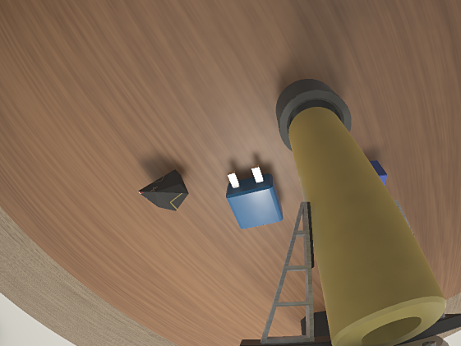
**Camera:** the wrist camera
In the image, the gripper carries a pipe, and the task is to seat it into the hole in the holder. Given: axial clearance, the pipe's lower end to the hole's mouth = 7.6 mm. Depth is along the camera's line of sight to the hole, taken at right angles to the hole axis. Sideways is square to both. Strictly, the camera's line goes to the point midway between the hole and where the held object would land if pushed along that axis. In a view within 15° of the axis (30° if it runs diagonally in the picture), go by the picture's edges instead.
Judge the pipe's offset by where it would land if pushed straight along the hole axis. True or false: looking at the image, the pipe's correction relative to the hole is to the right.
True
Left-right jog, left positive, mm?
-2.5 mm
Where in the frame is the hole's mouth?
[316, 125]
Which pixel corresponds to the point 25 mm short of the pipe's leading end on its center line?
[323, 149]
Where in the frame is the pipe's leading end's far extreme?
[326, 153]
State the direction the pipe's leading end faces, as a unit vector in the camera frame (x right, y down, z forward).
[0.00, -0.58, 0.81]
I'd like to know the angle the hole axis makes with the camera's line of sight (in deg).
26
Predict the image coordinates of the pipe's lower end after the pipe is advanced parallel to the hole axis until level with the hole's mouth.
[313, 128]
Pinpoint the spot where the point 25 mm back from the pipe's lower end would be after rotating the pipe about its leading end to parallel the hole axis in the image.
[323, 149]
